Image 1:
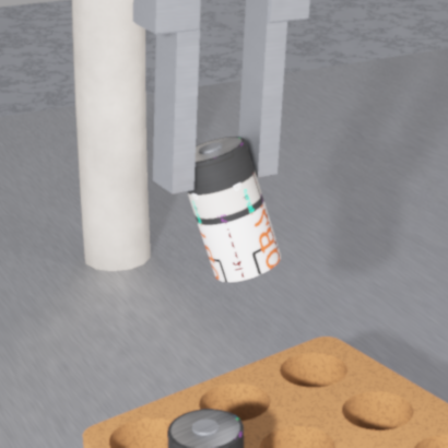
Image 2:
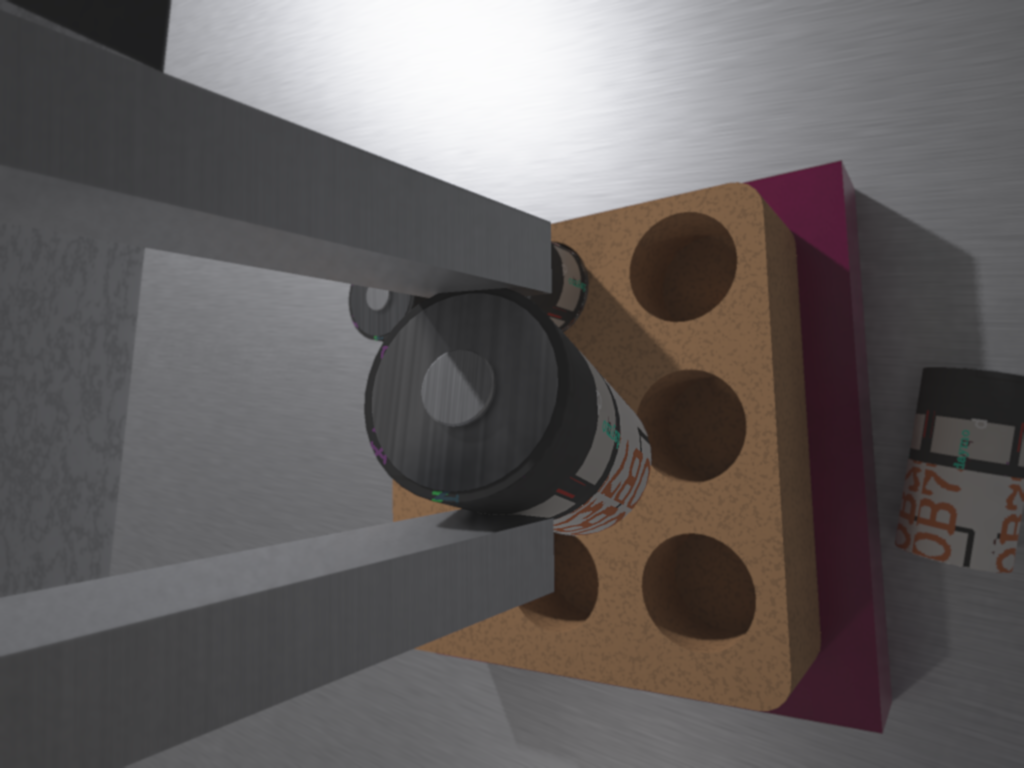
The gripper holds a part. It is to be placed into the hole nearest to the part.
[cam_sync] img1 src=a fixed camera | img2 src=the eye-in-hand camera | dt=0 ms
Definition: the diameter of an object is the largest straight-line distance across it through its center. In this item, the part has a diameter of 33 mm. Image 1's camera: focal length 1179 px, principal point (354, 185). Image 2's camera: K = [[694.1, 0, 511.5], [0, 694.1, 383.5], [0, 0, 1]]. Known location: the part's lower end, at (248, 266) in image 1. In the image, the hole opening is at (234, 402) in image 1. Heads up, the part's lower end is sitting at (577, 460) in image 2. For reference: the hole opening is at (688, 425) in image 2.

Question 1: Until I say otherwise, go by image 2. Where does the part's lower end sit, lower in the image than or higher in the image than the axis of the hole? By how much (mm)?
9 mm lower
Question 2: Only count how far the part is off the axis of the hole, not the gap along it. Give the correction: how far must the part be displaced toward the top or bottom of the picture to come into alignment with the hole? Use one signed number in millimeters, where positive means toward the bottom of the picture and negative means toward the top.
-9 mm
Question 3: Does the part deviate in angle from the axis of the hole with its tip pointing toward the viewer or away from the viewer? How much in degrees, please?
12 degrees away
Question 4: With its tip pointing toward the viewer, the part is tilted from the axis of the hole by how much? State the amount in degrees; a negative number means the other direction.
-12
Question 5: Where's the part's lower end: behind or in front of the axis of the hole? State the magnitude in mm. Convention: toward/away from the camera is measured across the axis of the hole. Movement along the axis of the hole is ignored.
0 mm
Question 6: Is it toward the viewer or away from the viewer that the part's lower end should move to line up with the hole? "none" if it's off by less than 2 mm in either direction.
none
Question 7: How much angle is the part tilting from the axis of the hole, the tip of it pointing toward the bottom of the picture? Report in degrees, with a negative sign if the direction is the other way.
11
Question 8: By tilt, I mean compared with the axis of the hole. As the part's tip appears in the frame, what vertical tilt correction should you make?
Tip tilted up
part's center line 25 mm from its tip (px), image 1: (233, 219)
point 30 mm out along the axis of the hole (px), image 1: (233, 349)
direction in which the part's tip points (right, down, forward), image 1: [0.26, 0.91, 0.32]
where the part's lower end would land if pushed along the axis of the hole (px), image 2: (687, 455)
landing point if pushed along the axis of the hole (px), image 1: (250, 396)
